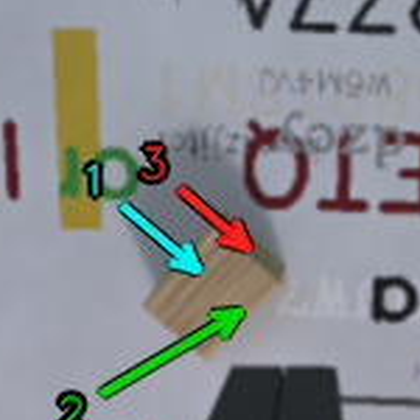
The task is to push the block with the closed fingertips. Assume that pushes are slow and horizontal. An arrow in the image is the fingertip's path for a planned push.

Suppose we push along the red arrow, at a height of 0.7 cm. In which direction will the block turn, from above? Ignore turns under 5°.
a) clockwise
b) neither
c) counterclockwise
a
